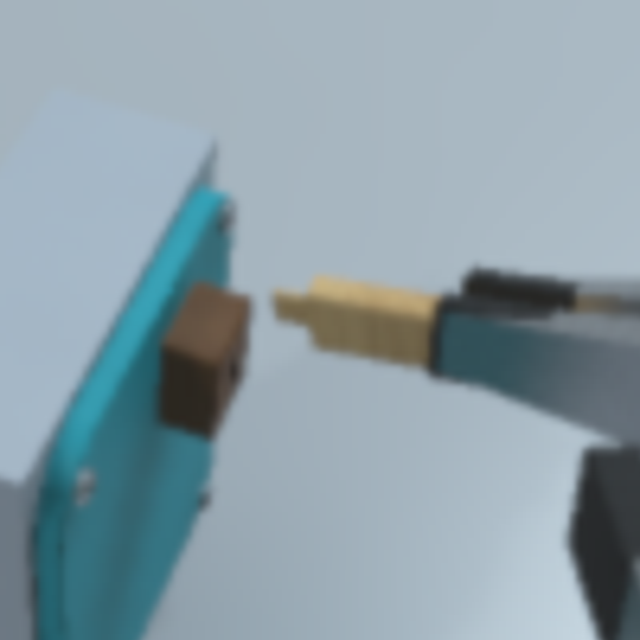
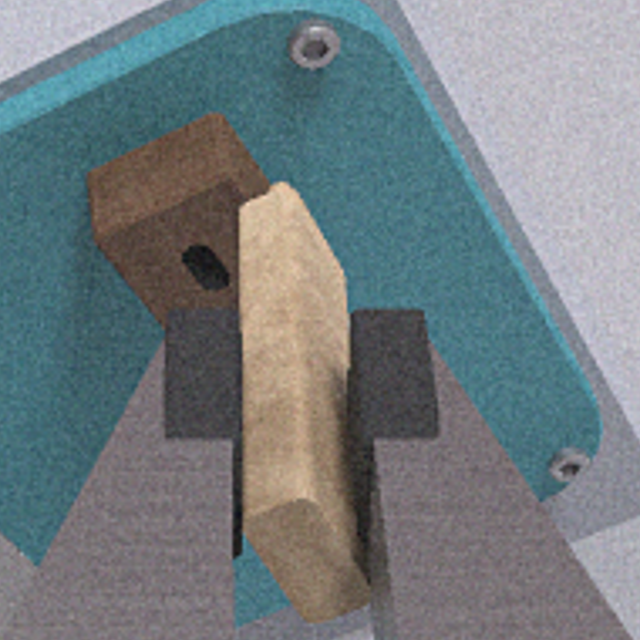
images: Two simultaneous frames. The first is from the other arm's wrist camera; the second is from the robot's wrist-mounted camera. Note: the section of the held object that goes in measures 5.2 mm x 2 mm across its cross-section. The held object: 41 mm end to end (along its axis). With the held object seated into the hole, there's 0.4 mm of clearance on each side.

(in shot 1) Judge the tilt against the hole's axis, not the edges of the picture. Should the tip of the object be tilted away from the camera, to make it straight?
No

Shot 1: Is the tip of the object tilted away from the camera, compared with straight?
Yes
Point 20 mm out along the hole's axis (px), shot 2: (240, 450)
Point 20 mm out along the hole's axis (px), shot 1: (379, 417)
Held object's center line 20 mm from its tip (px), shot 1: (421, 331)
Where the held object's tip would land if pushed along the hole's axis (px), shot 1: (260, 300)
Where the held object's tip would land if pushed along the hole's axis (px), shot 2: (285, 188)
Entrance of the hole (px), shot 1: (233, 371)
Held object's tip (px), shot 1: (275, 305)
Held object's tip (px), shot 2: (289, 207)

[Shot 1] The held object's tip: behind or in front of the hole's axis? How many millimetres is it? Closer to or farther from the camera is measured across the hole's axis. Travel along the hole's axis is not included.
Behind, 2.8 mm

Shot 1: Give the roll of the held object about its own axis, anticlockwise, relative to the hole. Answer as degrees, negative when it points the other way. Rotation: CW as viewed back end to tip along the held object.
0

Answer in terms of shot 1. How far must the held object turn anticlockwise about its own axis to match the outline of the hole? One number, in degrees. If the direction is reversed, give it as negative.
0
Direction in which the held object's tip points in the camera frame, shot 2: [-0.02, -0.58, 0.81]
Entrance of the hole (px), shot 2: (206, 267)

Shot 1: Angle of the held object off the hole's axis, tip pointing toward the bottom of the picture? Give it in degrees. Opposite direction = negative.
6

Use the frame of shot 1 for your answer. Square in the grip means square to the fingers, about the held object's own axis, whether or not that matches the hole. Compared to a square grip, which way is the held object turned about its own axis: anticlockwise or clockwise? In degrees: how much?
Anticlockwise, 27°

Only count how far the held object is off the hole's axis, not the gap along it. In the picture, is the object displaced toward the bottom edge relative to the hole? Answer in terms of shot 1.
No

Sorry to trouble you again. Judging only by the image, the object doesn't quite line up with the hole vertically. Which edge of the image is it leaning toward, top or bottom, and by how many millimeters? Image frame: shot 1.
Top, 9.9 mm

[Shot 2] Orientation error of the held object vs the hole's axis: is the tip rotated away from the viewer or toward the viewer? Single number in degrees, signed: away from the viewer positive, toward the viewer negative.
11

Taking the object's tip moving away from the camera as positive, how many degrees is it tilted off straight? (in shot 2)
11°
